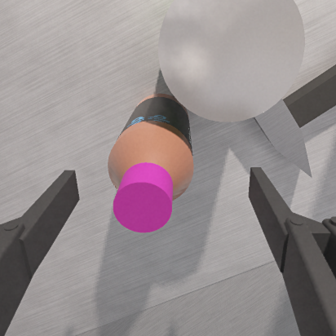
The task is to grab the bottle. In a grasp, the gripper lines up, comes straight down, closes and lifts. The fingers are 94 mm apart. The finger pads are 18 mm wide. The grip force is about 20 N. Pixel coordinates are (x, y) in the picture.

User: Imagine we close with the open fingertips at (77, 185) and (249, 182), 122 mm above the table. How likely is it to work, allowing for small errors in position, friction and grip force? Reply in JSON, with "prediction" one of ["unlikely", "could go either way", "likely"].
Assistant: {"prediction": "likely"}
